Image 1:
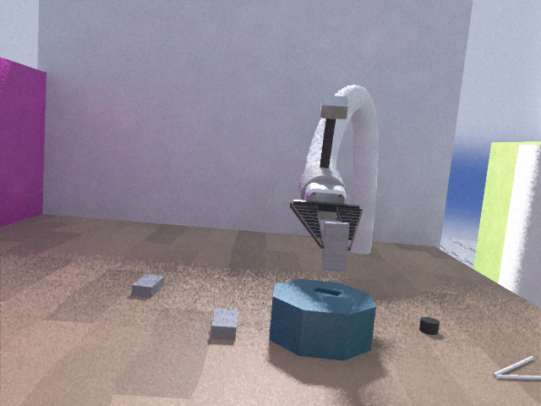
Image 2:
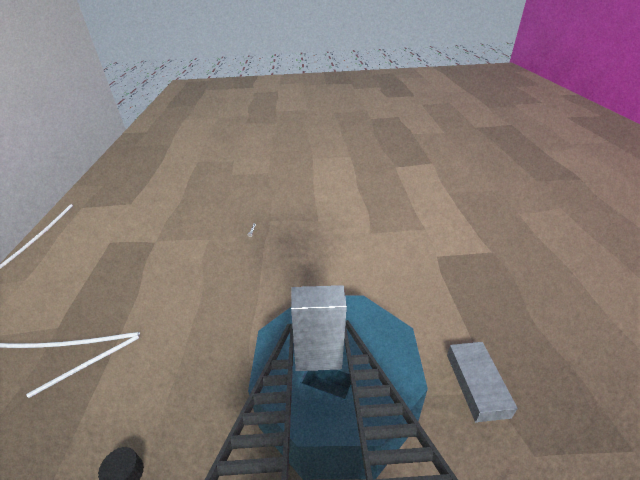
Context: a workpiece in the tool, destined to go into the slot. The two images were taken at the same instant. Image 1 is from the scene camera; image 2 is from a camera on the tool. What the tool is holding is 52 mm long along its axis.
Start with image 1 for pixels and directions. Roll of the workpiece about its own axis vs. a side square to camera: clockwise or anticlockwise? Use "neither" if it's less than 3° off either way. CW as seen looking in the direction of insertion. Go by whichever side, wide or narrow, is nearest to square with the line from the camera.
anticlockwise

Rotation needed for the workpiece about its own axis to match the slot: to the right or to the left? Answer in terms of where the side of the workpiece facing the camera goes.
left

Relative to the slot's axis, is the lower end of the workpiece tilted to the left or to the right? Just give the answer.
right

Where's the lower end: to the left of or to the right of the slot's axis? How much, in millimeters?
right, 5 mm

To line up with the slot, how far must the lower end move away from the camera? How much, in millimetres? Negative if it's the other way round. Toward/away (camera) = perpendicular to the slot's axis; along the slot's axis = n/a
-3

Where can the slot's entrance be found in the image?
(327, 291)

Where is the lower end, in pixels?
(333, 269)

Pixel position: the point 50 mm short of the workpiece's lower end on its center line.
(336, 224)

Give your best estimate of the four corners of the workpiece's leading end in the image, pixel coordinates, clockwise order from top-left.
(321, 267), (344, 268), (346, 271), (323, 270)

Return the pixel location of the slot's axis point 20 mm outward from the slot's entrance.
(328, 273)

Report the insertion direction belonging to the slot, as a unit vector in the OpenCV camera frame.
[-0.09, 0.99, 0.12]

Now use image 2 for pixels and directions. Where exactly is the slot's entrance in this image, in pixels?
(328, 378)

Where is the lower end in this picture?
(318, 359)

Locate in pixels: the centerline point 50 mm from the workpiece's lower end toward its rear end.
(318, 299)

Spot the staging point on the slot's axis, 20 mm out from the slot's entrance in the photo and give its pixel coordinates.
(327, 359)

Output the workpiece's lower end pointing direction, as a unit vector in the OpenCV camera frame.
[0.00, 0.78, 0.63]

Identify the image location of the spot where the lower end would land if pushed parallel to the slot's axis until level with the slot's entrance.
(319, 382)

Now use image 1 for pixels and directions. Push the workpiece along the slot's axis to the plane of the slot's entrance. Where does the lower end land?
(331, 290)

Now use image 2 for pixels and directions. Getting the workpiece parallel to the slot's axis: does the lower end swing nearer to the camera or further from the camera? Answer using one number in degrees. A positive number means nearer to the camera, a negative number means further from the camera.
1
